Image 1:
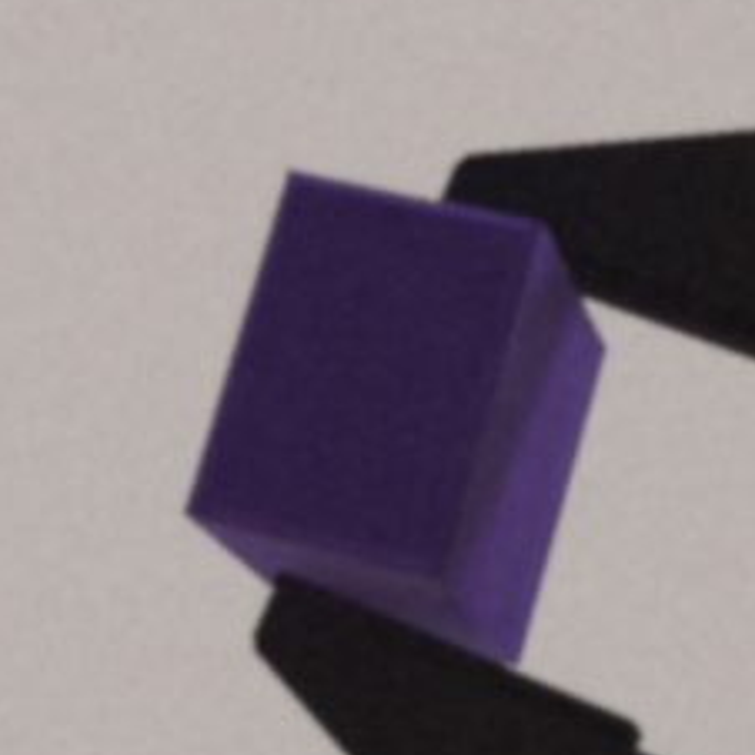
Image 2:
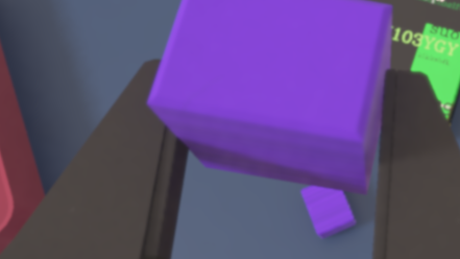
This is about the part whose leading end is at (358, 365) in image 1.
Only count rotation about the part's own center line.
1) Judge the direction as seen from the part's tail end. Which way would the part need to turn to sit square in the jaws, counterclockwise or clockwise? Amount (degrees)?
counterclockwise, 8°
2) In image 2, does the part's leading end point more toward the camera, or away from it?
away
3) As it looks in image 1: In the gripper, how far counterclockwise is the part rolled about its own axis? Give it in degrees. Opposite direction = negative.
8
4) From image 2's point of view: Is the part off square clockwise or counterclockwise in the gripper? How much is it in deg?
clockwise, 8°
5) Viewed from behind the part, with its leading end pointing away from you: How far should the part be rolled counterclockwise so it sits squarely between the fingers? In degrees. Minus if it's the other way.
8
